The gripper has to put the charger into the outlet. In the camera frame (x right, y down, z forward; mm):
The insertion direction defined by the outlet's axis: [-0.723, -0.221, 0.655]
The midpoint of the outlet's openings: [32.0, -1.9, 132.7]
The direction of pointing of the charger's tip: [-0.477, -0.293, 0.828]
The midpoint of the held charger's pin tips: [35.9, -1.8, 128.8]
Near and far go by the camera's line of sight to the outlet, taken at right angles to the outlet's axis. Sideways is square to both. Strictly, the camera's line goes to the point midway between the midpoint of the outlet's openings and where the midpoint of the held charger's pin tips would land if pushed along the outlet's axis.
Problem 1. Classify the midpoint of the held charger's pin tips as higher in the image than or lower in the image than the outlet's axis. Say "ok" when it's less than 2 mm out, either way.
ok

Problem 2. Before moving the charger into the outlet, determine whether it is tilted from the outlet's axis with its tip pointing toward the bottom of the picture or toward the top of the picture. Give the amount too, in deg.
Up, 7°

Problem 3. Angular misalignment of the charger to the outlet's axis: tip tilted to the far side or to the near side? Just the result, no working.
Far side

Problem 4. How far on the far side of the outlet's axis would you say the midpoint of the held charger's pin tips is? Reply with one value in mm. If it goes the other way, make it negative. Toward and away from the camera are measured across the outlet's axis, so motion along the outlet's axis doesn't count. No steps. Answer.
-0.4
